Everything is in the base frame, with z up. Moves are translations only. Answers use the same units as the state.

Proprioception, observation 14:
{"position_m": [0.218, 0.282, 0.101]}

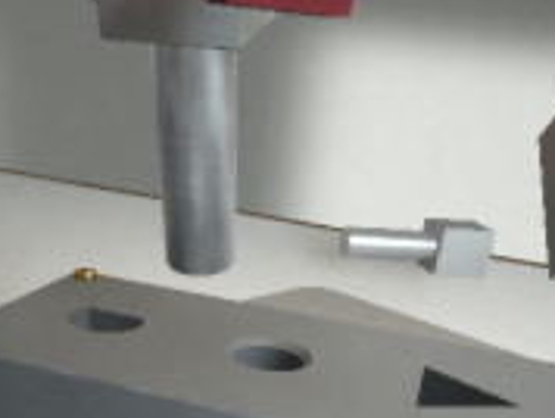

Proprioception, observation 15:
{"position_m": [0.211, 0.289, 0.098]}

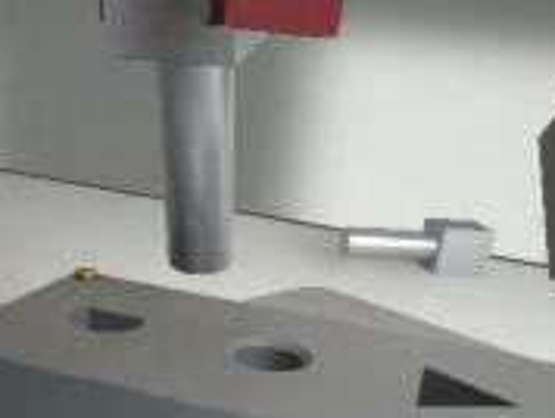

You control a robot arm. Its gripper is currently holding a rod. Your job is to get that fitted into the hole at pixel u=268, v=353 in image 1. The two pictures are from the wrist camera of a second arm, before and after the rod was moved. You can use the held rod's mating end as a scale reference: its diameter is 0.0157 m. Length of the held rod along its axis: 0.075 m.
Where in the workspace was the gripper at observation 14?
[0.218, 0.282, 0.101]
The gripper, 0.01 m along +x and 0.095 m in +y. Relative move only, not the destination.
[0.010, 0.095, 0.000]
